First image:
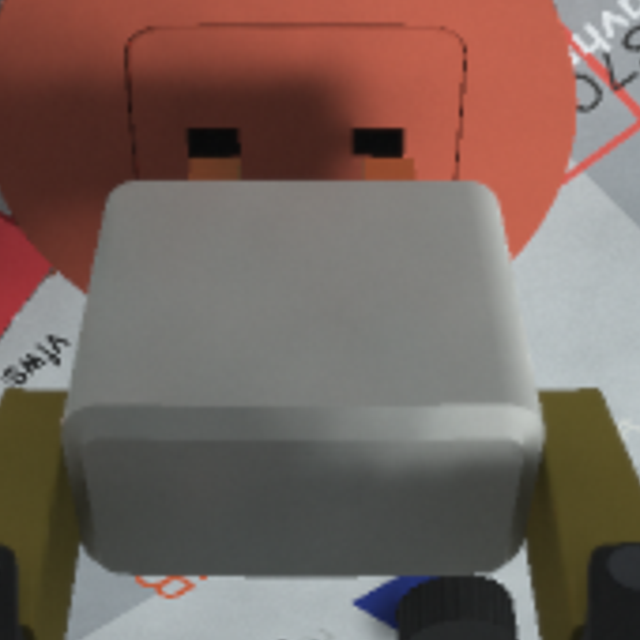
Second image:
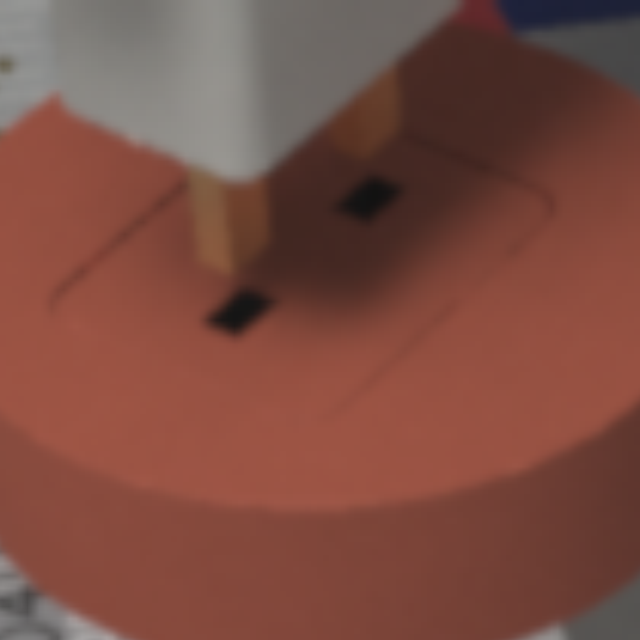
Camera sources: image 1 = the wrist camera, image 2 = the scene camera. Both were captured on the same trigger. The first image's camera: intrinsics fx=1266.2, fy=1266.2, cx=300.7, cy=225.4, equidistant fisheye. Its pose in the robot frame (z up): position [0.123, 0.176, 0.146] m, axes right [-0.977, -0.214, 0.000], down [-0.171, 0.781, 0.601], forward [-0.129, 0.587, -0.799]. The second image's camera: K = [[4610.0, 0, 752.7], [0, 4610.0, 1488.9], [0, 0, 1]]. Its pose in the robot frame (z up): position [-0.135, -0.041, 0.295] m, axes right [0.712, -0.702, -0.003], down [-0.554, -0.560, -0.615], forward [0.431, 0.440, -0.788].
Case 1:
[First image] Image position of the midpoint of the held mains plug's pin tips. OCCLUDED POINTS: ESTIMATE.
[302, 169]

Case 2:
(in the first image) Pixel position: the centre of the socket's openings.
[295, 142]

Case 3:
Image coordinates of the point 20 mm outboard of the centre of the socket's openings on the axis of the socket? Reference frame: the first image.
[295, 232]

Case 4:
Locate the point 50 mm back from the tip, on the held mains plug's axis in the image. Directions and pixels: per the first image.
[302, 459]

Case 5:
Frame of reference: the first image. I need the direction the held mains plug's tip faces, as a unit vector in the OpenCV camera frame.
[0.00, -0.60, 0.80]

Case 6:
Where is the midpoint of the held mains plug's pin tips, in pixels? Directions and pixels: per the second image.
[301, 197]

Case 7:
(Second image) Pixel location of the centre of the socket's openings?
[305, 254]

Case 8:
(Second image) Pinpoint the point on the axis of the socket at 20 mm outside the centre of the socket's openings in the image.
[289, 85]

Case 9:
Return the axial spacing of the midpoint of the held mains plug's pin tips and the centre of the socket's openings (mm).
7.8 mm

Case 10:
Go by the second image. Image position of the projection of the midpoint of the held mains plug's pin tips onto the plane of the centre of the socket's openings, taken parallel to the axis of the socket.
[307, 262]

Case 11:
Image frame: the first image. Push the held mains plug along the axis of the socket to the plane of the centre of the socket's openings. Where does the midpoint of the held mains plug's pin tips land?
[302, 136]

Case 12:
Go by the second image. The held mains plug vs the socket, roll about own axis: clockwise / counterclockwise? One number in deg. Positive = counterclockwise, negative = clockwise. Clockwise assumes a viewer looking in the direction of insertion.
0.0

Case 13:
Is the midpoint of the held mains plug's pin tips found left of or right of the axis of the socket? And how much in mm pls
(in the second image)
Right, 0.2 mm
